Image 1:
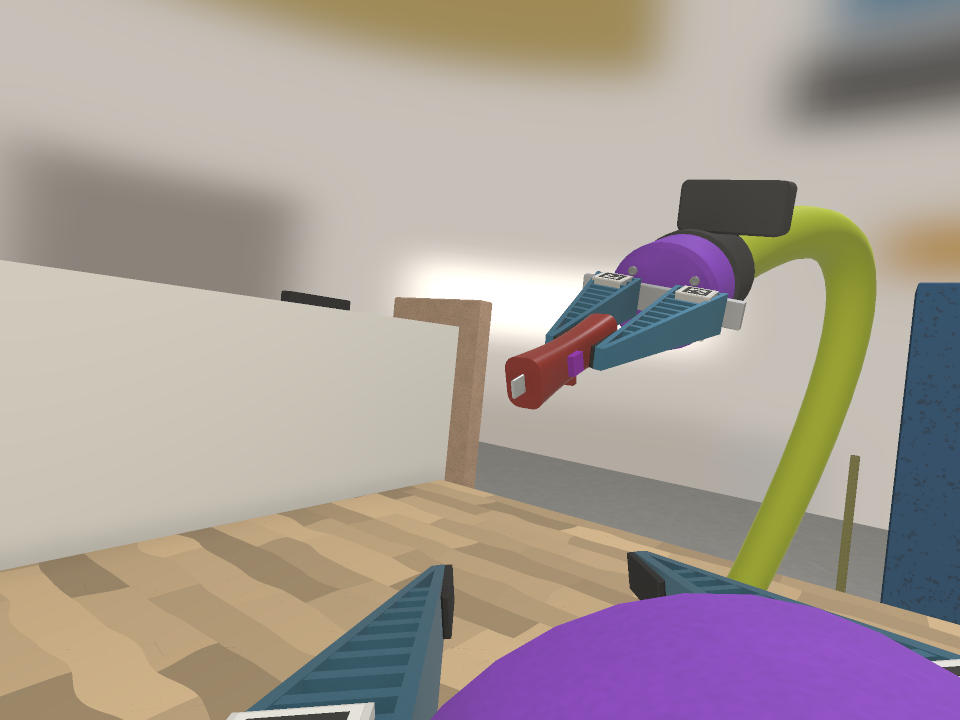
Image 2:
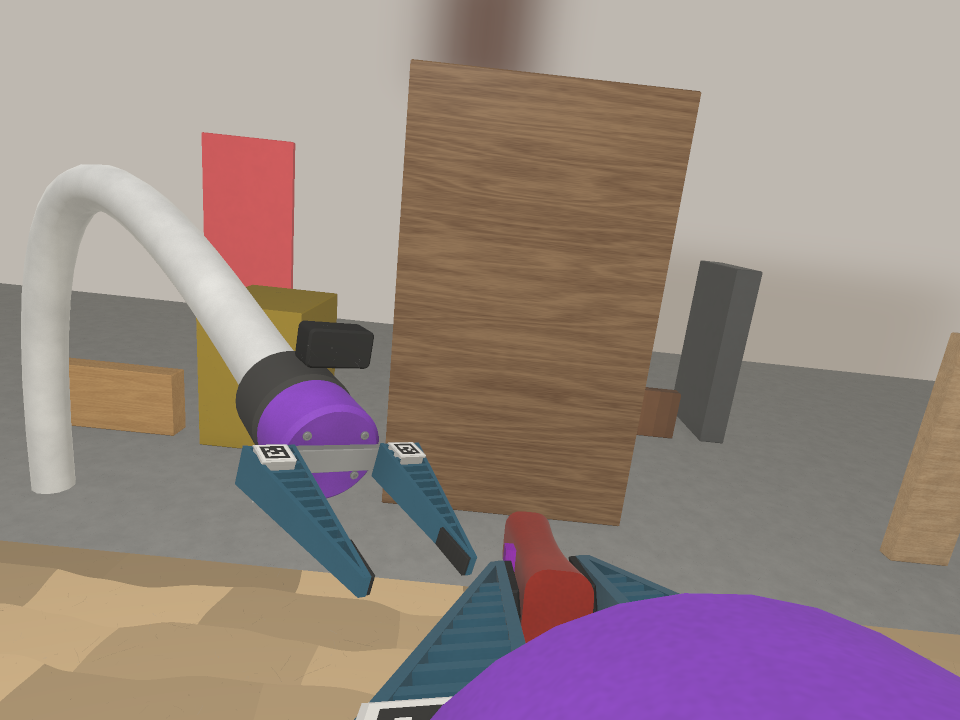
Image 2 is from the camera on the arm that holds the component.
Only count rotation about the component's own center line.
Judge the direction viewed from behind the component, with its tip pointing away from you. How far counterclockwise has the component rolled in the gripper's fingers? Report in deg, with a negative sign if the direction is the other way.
-10
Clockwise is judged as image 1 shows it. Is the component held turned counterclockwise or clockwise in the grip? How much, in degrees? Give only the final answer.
10° counterclockwise
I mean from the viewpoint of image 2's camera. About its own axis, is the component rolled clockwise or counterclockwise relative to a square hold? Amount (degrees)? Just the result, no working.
10° clockwise
